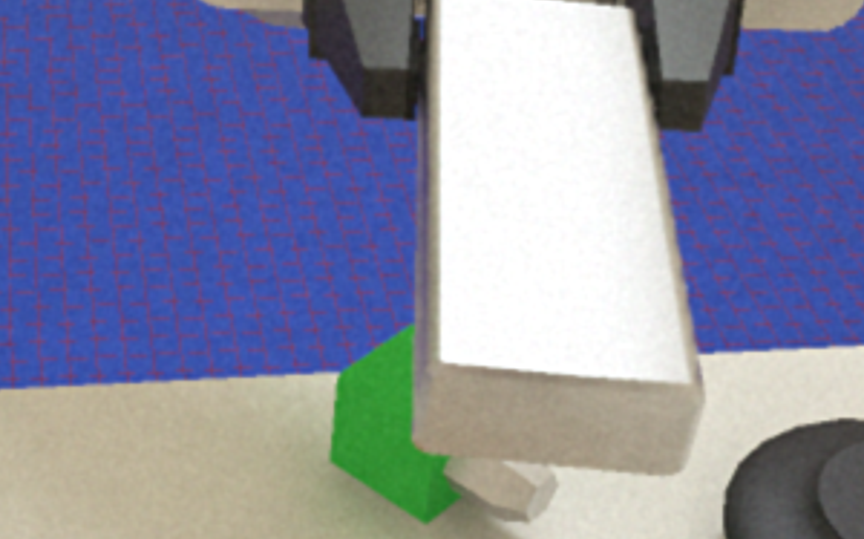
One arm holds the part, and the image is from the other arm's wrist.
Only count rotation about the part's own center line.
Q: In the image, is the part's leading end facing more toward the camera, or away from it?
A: toward
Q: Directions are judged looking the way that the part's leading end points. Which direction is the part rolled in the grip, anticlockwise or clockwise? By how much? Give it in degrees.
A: anticlockwise, 4 deg
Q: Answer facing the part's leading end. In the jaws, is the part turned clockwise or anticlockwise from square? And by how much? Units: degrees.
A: clockwise, 4 deg
